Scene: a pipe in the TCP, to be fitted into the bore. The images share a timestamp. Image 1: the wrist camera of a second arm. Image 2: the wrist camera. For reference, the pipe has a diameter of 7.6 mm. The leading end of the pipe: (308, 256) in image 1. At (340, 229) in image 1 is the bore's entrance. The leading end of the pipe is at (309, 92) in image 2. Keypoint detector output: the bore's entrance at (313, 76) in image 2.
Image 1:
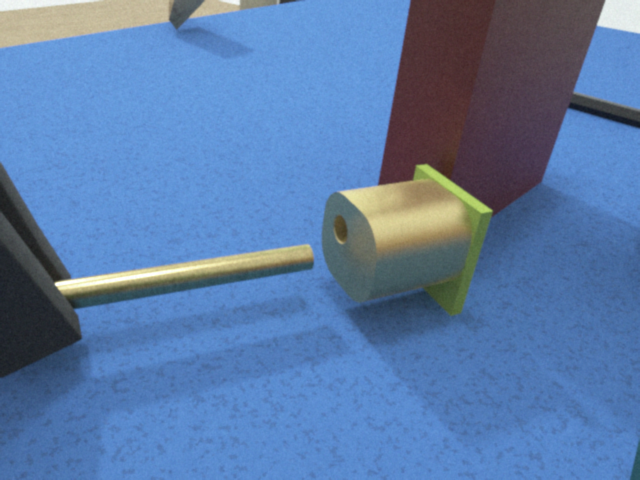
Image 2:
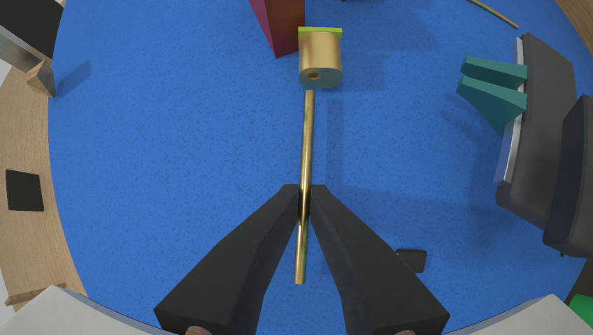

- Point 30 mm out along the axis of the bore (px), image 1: (239, 246)
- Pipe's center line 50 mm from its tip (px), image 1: (129, 285)
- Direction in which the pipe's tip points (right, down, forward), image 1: [0.92, -0.13, 0.38]
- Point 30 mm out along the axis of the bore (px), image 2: (314, 117)
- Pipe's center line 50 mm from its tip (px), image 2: (306, 163)
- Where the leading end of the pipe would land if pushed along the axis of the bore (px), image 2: (309, 82)
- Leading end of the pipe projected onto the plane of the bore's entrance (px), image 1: (332, 252)
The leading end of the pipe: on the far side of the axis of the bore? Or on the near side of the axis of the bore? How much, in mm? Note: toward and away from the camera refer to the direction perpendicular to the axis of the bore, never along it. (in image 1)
Far side, 7.8 mm
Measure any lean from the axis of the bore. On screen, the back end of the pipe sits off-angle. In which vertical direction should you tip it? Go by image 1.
Down
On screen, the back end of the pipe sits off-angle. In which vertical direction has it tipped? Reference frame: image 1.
Up
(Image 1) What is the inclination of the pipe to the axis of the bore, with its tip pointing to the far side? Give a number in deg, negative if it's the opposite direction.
-1.7
